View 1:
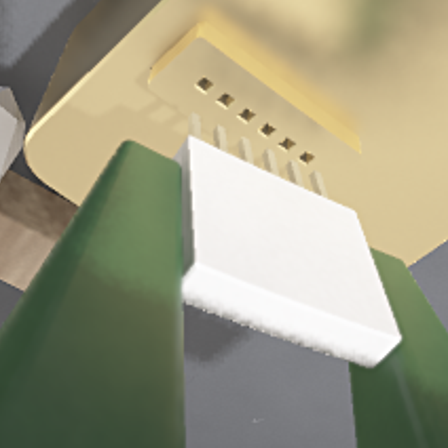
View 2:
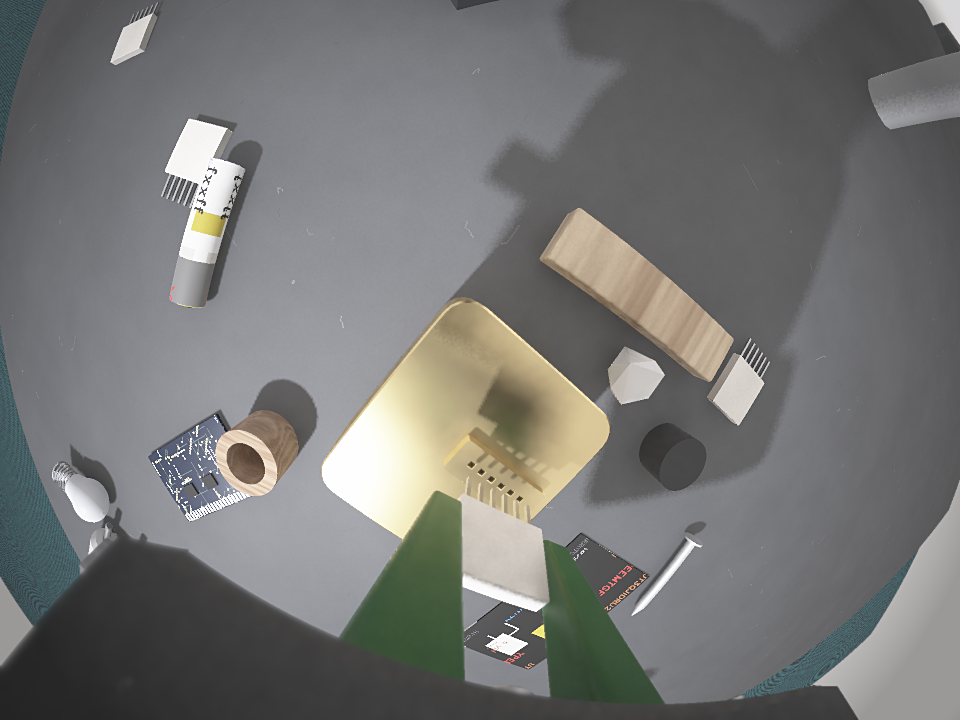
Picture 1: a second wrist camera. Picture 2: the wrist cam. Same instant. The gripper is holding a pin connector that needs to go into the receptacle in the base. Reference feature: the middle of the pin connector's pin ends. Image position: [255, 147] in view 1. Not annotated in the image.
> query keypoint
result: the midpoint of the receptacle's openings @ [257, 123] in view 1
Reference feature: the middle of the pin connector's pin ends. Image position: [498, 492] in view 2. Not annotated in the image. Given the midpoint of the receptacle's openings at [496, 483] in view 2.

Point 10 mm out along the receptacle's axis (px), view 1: [254, 175]
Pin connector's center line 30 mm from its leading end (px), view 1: [288, 311]
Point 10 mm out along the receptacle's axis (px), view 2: [501, 502]
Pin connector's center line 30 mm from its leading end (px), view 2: [497, 586]
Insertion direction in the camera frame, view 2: [-0.08, -0.19, 0.98]
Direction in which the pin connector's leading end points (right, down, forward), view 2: [0.04, -0.34, 0.94]
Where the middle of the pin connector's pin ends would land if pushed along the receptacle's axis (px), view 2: [496, 483]
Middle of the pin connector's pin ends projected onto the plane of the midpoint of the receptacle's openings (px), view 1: [257, 122]

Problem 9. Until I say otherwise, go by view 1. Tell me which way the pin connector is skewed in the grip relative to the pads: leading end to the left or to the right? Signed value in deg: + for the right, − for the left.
0

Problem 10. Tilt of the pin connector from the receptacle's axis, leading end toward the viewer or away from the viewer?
Away

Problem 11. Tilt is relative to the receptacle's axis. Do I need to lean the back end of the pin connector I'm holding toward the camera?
No.

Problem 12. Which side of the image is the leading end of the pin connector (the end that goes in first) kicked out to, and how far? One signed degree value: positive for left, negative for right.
7°

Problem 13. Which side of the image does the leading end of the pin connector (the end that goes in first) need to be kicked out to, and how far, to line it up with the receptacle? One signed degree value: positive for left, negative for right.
-7°

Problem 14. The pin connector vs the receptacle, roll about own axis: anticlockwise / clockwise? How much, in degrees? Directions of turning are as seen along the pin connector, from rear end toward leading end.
Anticlockwise, 10°

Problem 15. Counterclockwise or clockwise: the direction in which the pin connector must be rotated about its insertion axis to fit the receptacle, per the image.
clockwise

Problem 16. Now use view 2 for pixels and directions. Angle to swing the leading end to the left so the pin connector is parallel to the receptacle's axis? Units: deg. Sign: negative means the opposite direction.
9

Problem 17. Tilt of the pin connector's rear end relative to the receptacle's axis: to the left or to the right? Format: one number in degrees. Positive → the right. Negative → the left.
-9
